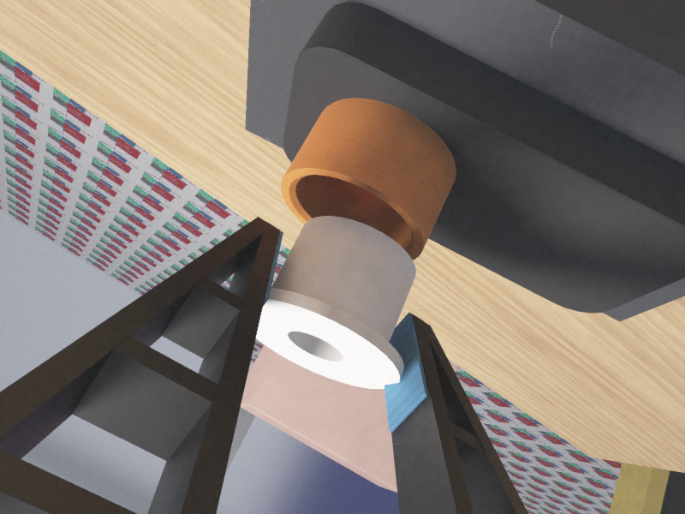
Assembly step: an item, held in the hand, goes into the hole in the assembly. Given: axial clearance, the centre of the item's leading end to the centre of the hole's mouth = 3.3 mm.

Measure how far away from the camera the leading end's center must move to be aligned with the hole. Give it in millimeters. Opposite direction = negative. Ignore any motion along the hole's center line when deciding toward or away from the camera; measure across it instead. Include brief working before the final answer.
Leading end at (357, 254), hole at (350, 219)
Gap along the axis ≈ 3.3 mm
Pushed straight in, it lands at (365, 239)
Its miss has a component of 11.0 px away from the camera
Scale that way ≈ 2.38 px/mm
Offset = 11.0 / 2.38 = 4.6 mm
So: -4.6
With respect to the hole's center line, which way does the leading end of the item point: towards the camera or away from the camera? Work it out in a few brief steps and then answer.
If it were straight, the item would be seen about 67° from end-on
It's seen about 63° from end-on
Its rear end leans 67 - 63 = 4° towards the camera, so its leading end points away from the camera
So: Away
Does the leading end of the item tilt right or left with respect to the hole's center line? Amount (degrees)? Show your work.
Leading end at (357, 254)
10 mm back along its center line: (336, 301)
If it were straight, that would be at (334, 301)
The difference has a component of 1.8 px right
At about 5.76 px/mm, that's 1.8 / 5.76 = 0.3 mm
Its rear end leans asin(0.3 / 10) = 2° that way, so its leading end points left
So: 2° left
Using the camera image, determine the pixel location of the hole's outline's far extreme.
(339, 242)
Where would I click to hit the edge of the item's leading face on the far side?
(345, 276)
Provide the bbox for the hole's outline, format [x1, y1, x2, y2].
[293, 178, 409, 255]
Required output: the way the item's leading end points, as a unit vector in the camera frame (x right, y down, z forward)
[0.39, -0.81, 0.44]
